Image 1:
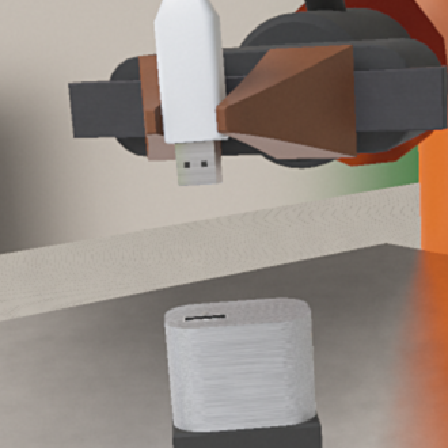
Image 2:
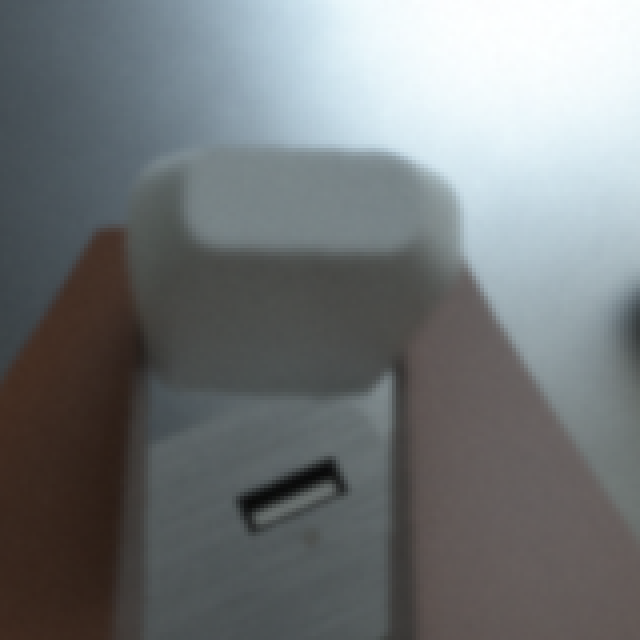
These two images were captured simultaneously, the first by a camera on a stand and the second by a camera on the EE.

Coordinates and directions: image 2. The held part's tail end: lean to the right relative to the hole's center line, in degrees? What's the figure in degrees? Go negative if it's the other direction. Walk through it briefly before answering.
Lower end at [261, 371]
50 mm back along its center line: [302, 201]
If it were straight, that would be at [260, 126]
The difference has a component of 41.7 px to the right
At about 19.8 px/mm, that's 41.7 / 19.8 = 2.1 mm
Its tail end leans asin(2.1 / 50) = 2° that way, so its lower end points to the left
Answer: 2
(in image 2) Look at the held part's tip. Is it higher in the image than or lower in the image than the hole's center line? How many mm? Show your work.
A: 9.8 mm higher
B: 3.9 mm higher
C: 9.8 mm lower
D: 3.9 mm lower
Lower end at [261, 371], hole at [292, 495]
Gap along the axis ≈ 39.8 mm
Pushed straight in, it lands at [261, 460]
Its miss has a component of 35.0 px toward the top of the picture
Scale that way ≈ 8.88 px/mm
Offset = 35.0 / 8.88 = 3.9 mm
Answer: B
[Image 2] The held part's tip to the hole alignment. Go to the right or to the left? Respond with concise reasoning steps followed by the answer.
Lower end at [261, 371], hole at [292, 495]
Gap along the axis ≈ 39.8 mm
Pushed straight in, it lands at [261, 460]
Its miss has a component of 30.0 px to the left
Scale that way ≈ 8.97 px/mm
Offset = 30.0 / 8.97 = 3.3 mm
Answer: right
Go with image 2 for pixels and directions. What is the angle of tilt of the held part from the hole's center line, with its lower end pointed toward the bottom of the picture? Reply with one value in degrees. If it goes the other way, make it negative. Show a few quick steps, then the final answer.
Lower end at [261, 371]
50 mm back along its center line: [302, 201]
If it were straight, that would be at [260, 126]
The difference has a component of 73.7 px toward the bottom of the picture
At about 18.35 px/mm, that's 73.7 / 18.35 = 4.0 mm
Its tail end leans asin(4.0 / 50) = 5° that way, so its lower end points toward the top of the picture
Answer: -5
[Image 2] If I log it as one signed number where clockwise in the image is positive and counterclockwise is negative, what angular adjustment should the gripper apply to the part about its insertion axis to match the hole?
-25°
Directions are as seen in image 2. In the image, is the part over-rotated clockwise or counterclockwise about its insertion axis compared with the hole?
clockwise
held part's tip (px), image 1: [200, 184]
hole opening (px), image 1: [205, 317]
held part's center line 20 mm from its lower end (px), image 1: [194, 111]
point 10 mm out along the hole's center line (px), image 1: [202, 284]
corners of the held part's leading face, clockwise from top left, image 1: [177, 186], [184, 185], [223, 182], [216, 184]
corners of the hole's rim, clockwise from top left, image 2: [233, 497], [333, 454], [351, 492], [250, 536]
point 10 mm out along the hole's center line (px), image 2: [294, 479]
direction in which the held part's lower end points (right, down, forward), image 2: [-0.03, 0.21, 0.98]
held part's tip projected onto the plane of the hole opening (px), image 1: [210, 321]
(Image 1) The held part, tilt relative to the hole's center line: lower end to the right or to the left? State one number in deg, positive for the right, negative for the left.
0
